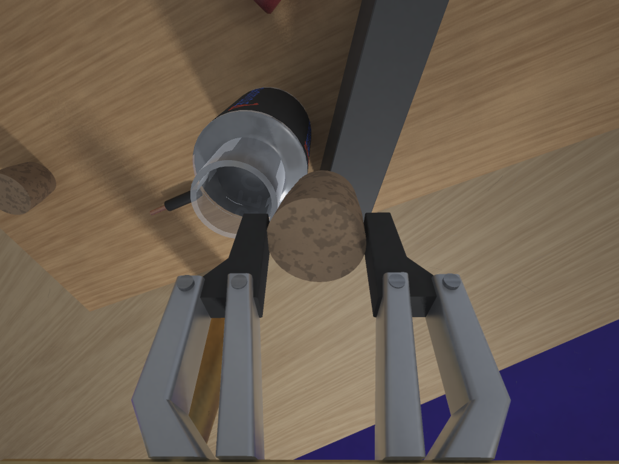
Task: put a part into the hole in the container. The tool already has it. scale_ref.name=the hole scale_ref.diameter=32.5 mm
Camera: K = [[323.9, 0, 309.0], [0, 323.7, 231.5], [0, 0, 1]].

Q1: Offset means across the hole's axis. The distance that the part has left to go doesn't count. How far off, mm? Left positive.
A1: -36.4 mm

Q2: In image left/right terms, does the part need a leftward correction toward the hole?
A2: Yes

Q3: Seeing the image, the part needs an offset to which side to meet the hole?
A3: The left

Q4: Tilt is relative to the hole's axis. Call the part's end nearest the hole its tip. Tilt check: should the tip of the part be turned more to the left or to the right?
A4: left

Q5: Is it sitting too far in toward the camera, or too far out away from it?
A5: Too far in toward the camera

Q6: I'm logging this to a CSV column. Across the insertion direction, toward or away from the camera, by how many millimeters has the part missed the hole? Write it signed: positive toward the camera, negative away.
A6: 12.4
